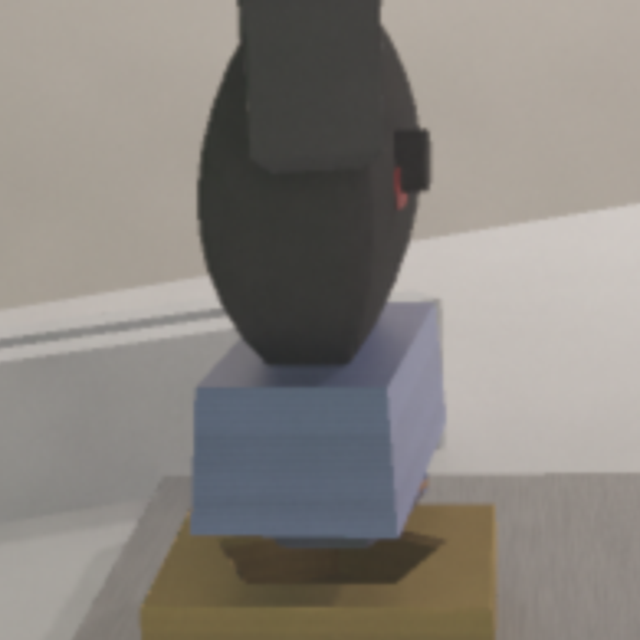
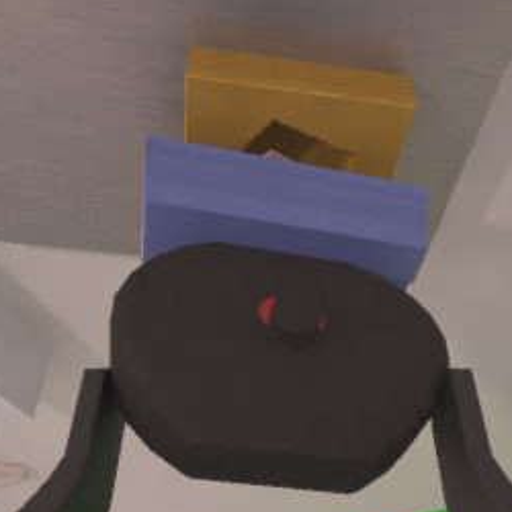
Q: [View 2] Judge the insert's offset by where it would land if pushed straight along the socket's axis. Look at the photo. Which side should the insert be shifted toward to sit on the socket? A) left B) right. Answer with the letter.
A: B

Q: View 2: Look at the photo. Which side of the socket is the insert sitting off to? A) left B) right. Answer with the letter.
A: A

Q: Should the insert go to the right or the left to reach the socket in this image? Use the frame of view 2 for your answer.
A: The right

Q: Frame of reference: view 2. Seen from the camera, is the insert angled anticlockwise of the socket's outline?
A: No

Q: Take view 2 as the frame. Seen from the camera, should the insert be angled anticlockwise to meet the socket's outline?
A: Yes
